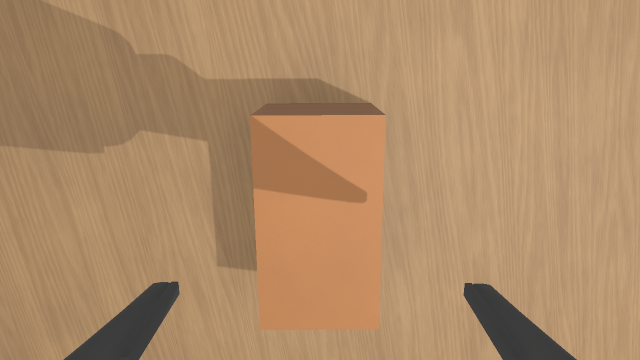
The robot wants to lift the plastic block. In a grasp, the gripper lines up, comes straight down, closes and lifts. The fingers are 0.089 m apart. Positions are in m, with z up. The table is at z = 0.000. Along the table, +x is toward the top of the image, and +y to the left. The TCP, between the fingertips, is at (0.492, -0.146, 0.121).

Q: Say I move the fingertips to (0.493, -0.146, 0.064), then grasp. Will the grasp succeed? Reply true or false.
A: false
